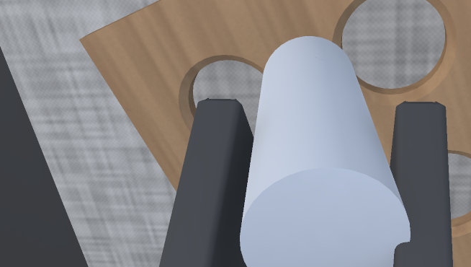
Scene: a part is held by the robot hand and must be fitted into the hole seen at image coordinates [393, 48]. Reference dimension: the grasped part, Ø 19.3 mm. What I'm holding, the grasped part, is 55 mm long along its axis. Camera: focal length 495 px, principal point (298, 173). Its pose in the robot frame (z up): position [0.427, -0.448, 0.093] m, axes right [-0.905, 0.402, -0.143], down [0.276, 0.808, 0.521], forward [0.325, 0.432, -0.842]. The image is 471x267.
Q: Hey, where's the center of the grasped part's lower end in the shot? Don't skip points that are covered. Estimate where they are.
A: (308, 80)

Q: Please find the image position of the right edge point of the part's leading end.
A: (349, 84)

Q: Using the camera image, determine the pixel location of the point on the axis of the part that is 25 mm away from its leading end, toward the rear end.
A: (313, 130)

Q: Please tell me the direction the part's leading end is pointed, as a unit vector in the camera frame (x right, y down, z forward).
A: [-0.02, -0.49, 0.87]

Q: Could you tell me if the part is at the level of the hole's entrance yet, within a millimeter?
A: No

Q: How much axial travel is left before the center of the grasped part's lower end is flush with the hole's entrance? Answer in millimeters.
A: 8.5 mm

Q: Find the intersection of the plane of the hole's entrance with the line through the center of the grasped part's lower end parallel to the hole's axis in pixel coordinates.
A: (313, 67)

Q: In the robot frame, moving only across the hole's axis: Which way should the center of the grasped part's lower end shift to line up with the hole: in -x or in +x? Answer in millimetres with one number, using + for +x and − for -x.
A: -17.8

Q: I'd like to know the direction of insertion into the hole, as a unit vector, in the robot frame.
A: [0.00, 0.00, -1.00]

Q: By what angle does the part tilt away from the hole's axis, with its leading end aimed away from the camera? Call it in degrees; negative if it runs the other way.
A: 3

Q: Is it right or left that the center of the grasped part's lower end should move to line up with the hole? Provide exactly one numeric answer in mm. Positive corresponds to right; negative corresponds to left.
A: 16.7

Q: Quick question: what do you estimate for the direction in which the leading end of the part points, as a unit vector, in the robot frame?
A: [0.16, -0.03, -0.99]

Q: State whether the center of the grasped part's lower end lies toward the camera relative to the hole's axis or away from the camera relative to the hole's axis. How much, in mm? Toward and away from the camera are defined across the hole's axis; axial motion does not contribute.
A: 6.7 mm away

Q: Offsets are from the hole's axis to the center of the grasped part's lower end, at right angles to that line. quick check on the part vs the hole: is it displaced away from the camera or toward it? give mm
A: away from the camera, 6.7 mm
